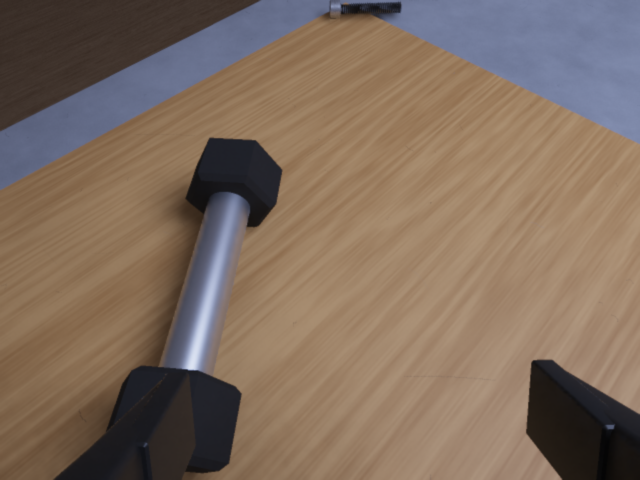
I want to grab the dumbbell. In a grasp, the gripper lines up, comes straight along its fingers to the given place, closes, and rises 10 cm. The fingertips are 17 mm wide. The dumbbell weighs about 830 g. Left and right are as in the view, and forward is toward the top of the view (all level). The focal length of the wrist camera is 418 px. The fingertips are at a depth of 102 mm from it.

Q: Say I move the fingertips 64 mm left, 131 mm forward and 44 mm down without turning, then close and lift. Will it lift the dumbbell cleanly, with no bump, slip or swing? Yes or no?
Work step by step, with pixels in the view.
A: Open fingertips: (134, 155) and (295, 151)
Their height above the table: 60 mm
Way in: clear.
Between the pads: nothing. They close 11 mm short of it.
Answer: No
